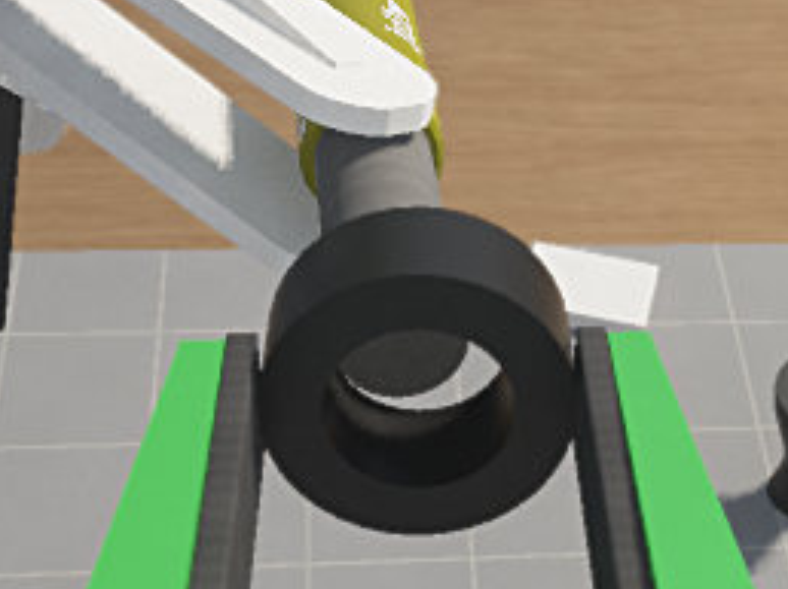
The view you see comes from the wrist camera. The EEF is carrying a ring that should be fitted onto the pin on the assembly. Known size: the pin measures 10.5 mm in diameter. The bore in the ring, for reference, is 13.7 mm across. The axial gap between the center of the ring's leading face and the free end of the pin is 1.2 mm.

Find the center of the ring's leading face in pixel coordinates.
x=419, y=335

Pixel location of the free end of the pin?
x=401, y=341

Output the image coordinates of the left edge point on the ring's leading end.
x=270, y=352

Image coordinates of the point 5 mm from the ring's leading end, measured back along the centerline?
x=419, y=372

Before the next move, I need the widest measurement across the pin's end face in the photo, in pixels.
138 px

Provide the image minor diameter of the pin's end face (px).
114 px

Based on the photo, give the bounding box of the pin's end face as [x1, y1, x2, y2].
[331, 281, 469, 397]

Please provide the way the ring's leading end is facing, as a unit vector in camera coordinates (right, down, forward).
[-0.08, -0.53, 0.84]

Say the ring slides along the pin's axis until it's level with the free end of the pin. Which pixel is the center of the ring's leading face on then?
x=418, y=327

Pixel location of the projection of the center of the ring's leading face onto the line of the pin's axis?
x=402, y=349

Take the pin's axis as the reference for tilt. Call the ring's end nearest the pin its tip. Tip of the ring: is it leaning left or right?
Right.

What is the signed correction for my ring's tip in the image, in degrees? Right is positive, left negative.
-5.7°

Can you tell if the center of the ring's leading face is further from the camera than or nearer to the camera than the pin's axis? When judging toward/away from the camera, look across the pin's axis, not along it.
nearer
